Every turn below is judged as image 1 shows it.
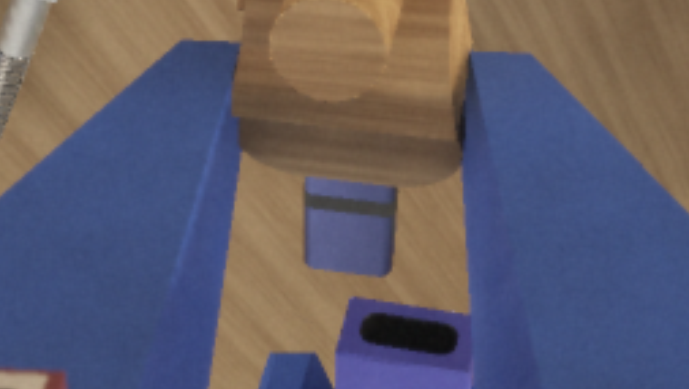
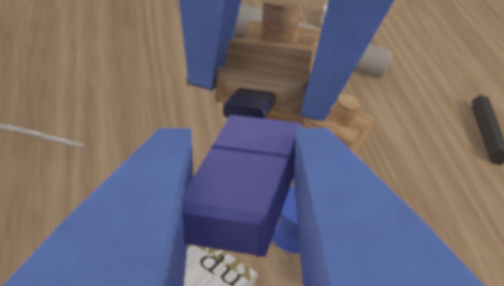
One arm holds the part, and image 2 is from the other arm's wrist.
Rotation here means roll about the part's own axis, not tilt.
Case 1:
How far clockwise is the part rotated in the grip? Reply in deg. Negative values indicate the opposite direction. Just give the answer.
8

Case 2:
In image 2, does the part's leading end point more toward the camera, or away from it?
Toward

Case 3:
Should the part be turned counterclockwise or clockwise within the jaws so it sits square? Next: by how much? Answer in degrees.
8 degrees counterclockwise
